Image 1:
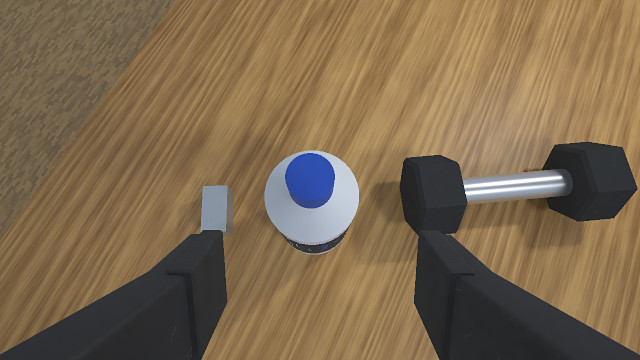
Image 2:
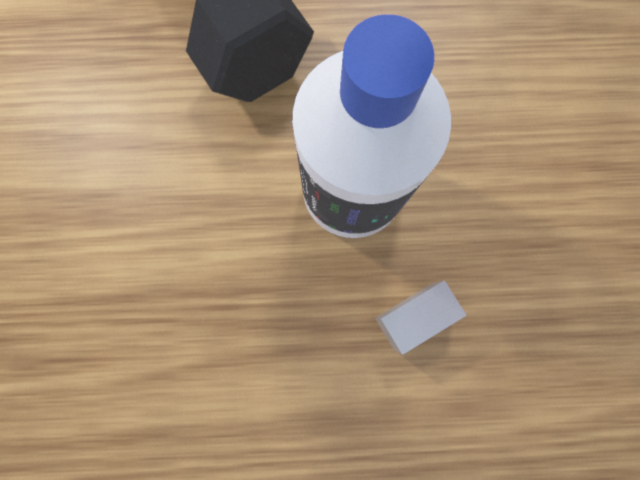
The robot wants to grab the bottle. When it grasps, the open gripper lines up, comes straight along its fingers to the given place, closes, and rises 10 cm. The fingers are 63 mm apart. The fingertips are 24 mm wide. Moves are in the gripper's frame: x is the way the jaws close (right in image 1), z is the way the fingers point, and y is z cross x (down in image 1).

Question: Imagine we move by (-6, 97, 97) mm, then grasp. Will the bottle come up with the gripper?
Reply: No

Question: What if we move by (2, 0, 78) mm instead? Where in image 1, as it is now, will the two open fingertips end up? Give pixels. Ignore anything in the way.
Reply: (267, 199) and (382, 199)

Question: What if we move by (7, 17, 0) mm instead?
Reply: (248, 313) and (432, 313)
